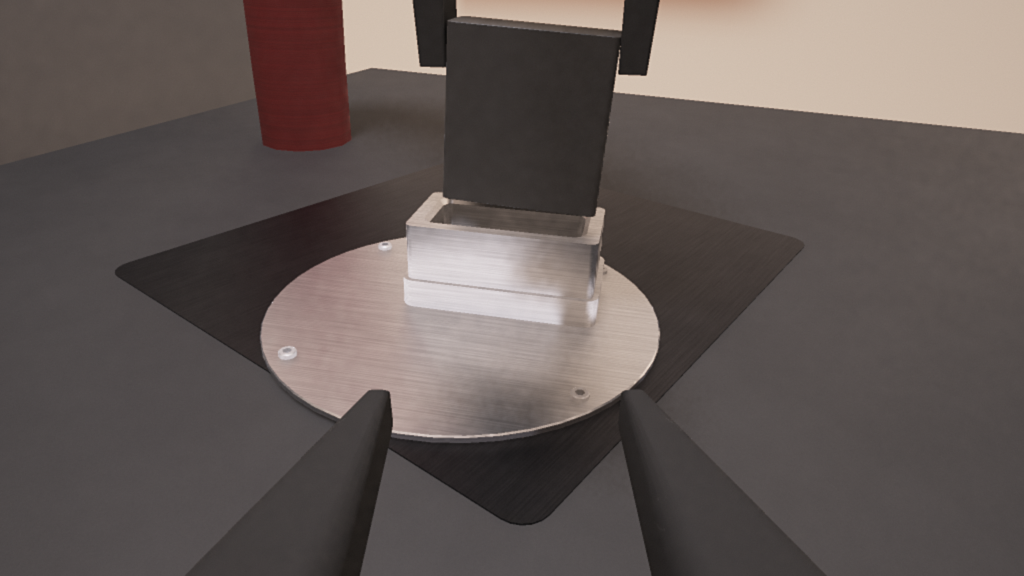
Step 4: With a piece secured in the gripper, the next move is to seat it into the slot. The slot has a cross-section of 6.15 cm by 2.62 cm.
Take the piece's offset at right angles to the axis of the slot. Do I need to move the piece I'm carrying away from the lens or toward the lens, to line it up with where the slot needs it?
I need to move it away from the lens.
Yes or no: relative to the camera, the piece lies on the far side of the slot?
No
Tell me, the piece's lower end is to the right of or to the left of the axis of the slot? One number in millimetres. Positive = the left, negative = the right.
-4.9
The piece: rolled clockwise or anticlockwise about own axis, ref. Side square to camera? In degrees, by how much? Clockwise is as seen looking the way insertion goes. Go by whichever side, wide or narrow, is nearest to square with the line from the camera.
Clockwise, 7°
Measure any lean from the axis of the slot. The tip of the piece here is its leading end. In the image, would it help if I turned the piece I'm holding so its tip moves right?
Yes
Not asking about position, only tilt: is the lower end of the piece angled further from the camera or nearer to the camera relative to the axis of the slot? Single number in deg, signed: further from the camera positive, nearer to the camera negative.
0
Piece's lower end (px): (521, 197)
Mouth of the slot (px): (509, 216)
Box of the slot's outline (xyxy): [426, 198, 587, 236]
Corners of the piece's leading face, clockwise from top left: (456, 179), (598, 197), (595, 218), (440, 198)
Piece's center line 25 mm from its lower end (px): (527, 134)
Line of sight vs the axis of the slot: 69°
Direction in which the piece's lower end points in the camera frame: [-0.07, 0.88, 0.46]
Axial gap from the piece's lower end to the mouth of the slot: 9.7 mm
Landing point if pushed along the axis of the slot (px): (520, 220)
